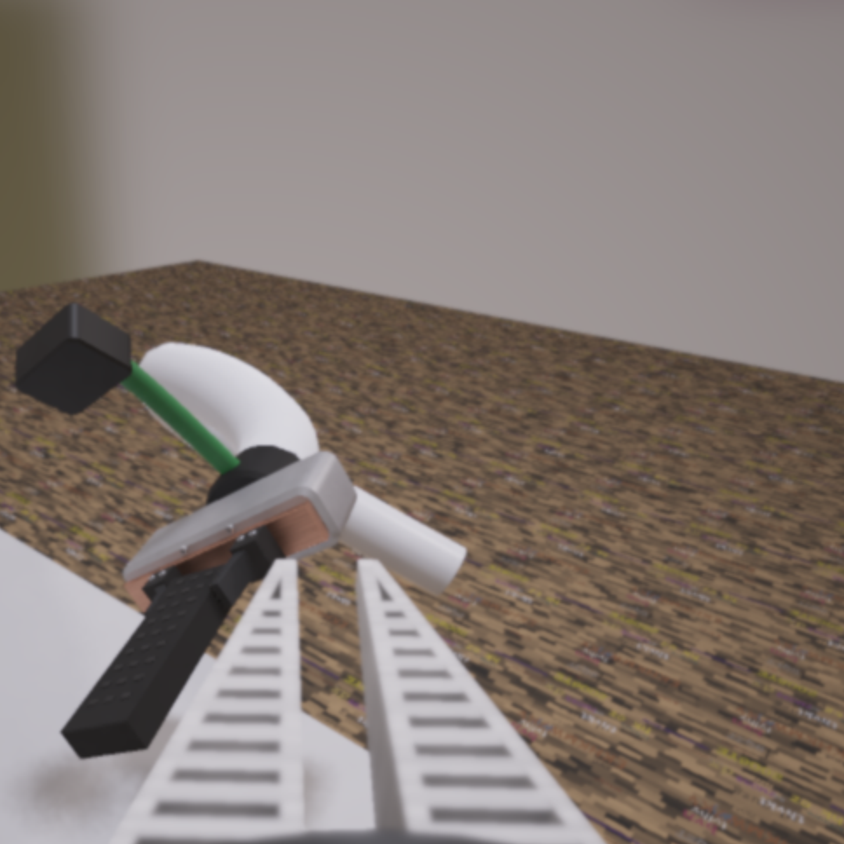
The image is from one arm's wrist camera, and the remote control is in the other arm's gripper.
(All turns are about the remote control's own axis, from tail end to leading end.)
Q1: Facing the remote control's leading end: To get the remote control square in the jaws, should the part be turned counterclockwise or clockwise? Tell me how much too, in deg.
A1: 6 degrees counterclockwise

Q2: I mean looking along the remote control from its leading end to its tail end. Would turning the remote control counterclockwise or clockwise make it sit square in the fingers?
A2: counterclockwise
